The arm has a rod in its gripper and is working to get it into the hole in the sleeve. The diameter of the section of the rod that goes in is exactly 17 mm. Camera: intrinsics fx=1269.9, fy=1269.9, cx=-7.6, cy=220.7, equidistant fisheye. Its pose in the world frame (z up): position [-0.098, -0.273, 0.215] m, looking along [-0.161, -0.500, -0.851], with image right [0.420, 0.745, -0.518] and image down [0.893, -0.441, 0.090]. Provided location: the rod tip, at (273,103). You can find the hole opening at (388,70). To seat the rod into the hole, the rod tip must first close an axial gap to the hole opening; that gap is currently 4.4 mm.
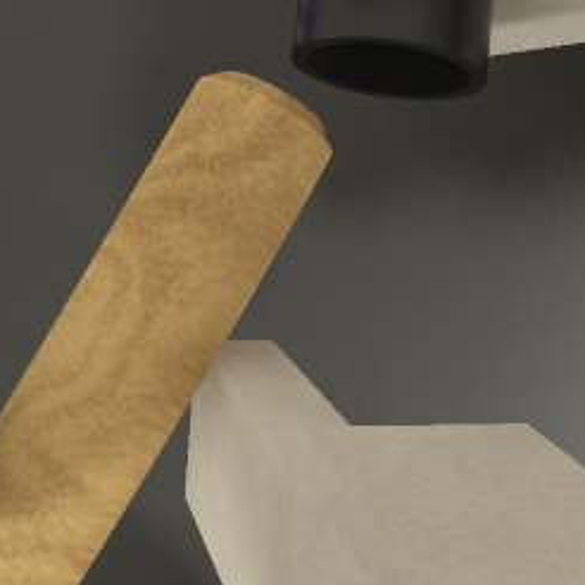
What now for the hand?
Swing the rod's tail end 21° right, pivoting on its tip. Shift the rod 12 mm right and 4 mm to the near side. Then slide it straight in.
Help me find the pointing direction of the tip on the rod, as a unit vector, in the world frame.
[-0.56, 0.73, -0.39]
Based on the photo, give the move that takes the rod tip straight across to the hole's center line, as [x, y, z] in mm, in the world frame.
[6.7, 11.0, 0.4]
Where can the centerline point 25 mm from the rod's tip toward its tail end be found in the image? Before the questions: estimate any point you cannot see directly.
(161,296)
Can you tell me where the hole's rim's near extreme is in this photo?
(395,45)
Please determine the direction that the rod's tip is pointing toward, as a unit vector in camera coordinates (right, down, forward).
[0.52, -0.85, 0.06]
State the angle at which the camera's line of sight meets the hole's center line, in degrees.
73
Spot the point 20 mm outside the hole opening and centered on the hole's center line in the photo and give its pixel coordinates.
(365,251)
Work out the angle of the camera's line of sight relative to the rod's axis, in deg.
76
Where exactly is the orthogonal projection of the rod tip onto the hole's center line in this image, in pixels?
(384,109)
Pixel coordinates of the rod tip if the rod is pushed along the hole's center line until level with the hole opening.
(278,66)
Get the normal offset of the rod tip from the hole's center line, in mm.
13
